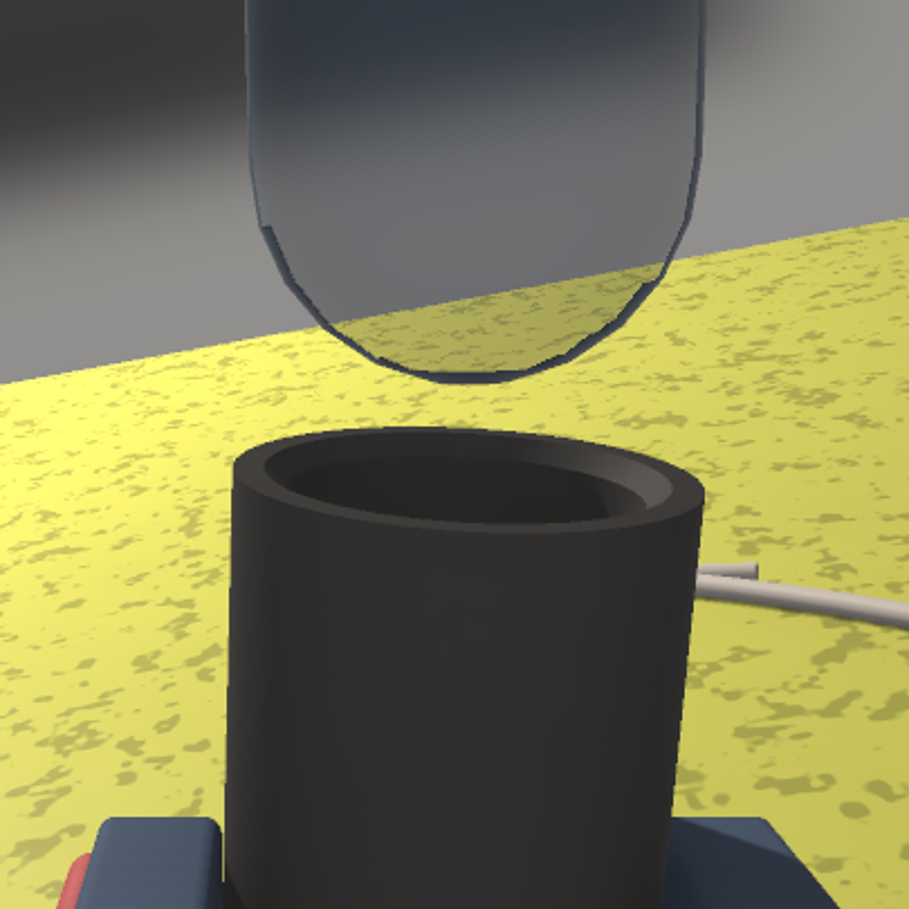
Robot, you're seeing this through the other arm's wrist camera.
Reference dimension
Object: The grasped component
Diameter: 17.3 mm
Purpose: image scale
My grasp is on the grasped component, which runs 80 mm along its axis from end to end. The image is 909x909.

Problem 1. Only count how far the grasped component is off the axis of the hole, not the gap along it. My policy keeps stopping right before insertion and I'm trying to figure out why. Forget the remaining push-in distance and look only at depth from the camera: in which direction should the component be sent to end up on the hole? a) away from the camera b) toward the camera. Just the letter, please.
a
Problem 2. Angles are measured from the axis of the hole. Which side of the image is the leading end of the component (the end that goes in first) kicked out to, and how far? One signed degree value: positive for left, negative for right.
-3°
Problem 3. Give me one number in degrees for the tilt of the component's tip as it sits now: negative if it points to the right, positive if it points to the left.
-3°
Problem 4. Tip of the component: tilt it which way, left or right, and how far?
3° to the left
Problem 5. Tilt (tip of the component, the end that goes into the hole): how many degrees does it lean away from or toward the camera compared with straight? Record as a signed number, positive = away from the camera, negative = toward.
-2°
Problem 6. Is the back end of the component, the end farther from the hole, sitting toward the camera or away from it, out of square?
Away from it
